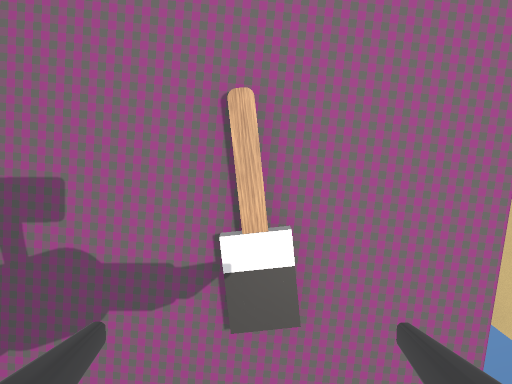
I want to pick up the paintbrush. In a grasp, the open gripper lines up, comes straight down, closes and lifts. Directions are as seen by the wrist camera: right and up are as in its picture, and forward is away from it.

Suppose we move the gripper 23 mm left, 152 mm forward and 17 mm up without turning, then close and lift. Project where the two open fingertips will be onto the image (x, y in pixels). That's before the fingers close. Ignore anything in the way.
(151, 235) and (290, 236)

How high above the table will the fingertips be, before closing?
6 mm

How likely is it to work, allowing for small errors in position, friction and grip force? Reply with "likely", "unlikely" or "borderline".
borderline
